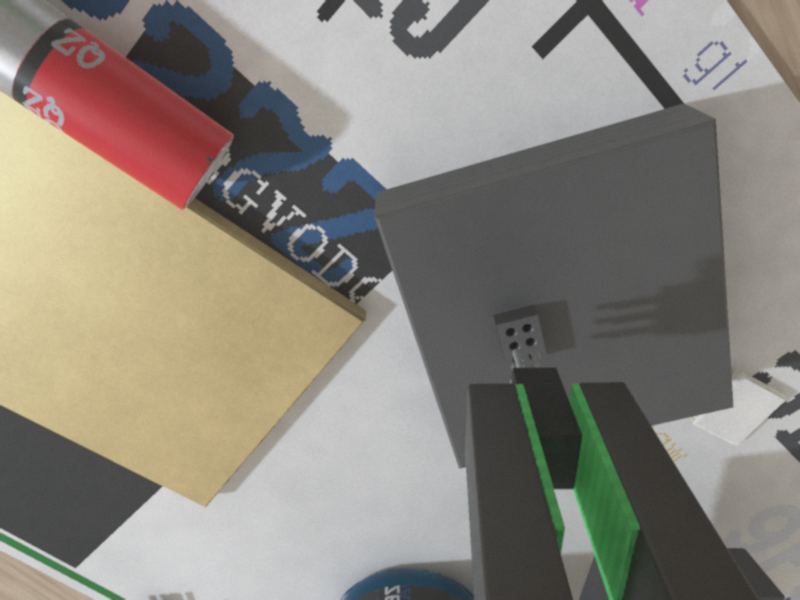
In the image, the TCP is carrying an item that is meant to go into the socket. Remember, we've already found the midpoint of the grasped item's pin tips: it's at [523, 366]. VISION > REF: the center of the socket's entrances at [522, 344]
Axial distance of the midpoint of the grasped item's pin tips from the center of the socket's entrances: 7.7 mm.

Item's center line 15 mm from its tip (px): [538, 413]
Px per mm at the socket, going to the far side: 4.0
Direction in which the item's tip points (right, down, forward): [0.00, -0.47, 0.88]
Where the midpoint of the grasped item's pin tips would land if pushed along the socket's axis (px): [517, 346]
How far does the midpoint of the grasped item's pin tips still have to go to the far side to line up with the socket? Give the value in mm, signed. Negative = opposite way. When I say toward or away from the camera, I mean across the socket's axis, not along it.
-0.1
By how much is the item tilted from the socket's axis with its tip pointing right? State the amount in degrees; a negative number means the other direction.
0
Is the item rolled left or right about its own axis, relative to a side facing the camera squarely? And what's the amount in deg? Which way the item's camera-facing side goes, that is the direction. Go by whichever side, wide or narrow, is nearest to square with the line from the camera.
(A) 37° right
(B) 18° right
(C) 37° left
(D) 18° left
B
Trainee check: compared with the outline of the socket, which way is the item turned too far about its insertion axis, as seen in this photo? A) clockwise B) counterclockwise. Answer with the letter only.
A
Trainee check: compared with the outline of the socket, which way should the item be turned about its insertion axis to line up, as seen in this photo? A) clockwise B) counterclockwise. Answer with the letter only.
B
